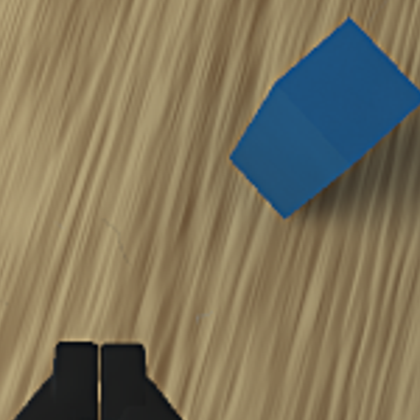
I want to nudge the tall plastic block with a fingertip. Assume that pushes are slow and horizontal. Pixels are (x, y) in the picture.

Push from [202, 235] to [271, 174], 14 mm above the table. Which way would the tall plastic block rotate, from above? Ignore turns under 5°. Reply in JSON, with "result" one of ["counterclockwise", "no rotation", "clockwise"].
{"result": "no rotation"}
